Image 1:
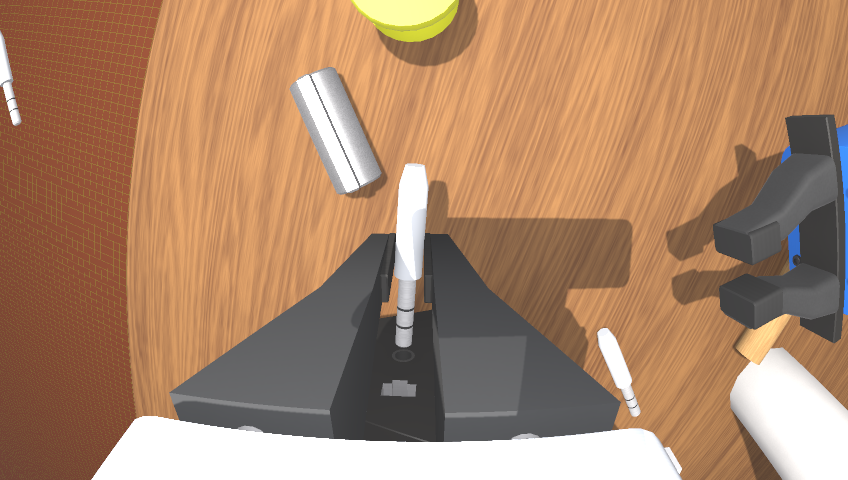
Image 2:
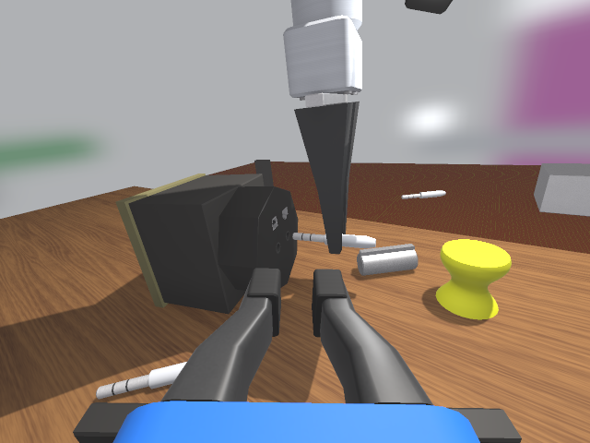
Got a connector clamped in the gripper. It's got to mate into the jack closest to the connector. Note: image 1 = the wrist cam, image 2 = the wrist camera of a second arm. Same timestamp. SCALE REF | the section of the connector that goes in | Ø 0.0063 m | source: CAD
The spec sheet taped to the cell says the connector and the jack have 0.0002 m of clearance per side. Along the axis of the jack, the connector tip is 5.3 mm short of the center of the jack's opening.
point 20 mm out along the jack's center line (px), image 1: [402, 311]
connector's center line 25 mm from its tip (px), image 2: [320, 238]
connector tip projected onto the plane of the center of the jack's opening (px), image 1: [403, 355]
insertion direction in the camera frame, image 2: [-0.94, -0.03, 0.33]
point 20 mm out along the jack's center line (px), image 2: [309, 237]
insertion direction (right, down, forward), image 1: [0.00, 0.94, 0.33]
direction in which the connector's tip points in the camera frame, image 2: [-0.92, -0.06, 0.39]
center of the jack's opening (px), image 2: [287, 235]
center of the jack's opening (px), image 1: [403, 355]
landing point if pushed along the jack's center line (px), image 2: [287, 235]
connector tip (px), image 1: [403, 344]
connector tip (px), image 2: [293, 236]

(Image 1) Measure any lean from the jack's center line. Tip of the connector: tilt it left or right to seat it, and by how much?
Right by 4°

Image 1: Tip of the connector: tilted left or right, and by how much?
Left by 4°

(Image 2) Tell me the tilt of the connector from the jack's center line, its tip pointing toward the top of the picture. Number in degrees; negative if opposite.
2
